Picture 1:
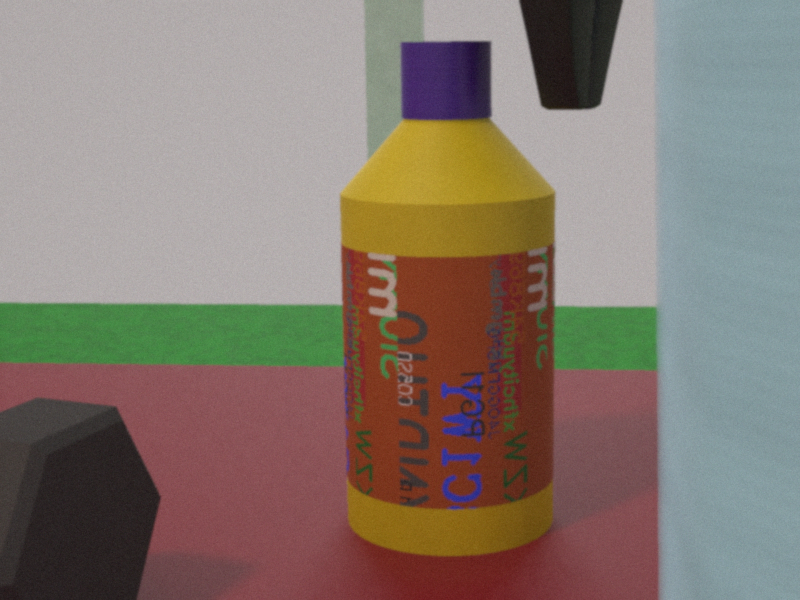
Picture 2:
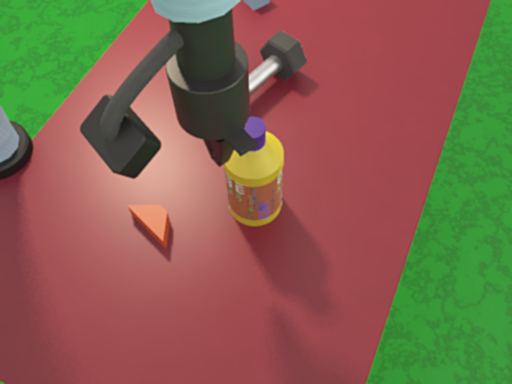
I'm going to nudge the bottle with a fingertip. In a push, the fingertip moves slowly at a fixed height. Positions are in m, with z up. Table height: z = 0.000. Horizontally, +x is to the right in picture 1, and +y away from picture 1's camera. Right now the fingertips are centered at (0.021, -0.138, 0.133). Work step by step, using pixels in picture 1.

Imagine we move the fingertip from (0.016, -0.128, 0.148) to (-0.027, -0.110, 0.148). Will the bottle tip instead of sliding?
Center of mass: (448, 331)
Path: (551, 57) to (404, 59)
The push is 0.148 m up, and the edge of the base is 0.034 m past the center of mass.
Tipping takes table friction over about 0.2, and most tables have more.
Answer: Yes.
